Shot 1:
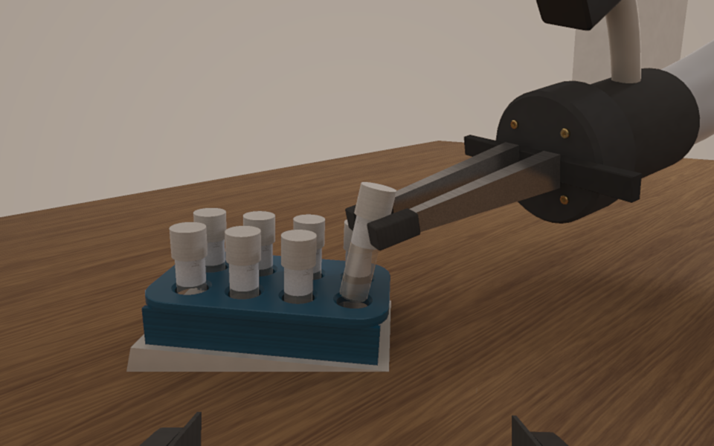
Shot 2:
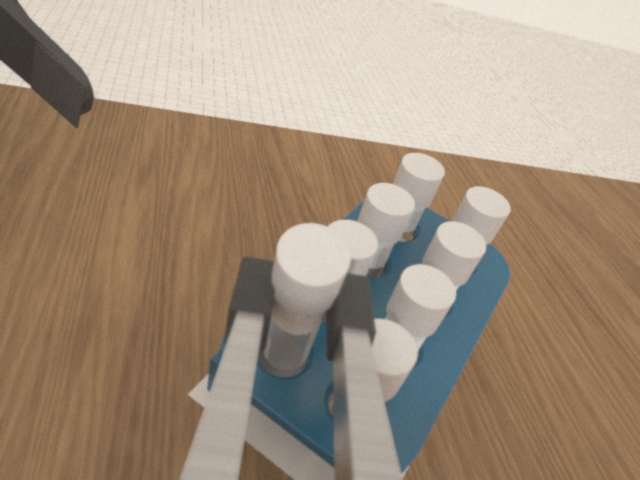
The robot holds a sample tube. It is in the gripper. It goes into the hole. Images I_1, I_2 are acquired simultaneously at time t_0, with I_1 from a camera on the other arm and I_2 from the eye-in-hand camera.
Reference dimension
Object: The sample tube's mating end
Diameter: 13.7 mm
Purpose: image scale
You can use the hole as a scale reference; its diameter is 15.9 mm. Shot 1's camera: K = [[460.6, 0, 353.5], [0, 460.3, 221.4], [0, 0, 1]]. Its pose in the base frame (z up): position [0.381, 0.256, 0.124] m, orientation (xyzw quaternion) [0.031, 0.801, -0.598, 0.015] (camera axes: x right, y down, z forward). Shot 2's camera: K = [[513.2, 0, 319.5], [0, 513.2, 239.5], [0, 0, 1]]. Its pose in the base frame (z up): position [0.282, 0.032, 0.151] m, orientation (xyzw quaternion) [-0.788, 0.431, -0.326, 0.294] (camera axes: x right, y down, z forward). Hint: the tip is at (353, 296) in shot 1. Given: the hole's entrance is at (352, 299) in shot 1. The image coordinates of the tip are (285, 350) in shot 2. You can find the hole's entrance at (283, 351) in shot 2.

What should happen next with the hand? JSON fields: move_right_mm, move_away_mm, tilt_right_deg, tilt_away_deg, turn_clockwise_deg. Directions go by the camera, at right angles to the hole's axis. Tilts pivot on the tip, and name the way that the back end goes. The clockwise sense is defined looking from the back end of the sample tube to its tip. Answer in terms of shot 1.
{"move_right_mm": 0.0, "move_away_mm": -0.6, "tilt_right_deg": -10, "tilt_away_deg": -3, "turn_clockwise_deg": 0}
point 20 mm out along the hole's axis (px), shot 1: (354, 260)
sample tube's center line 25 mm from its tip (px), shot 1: (364, 247)
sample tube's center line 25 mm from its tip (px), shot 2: (296, 313)
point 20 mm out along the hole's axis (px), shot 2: (294, 312)
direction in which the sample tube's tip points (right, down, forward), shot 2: [-0.17, 0.56, 0.81]
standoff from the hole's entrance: 1.2 mm
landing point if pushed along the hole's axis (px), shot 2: (285, 352)
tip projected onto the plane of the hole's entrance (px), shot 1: (353, 298)
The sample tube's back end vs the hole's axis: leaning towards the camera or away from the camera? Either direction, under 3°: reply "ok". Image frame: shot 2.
towards
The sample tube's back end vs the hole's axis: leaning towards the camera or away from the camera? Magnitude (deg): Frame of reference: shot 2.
10° towards
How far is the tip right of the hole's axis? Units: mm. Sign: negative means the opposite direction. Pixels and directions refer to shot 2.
0.6
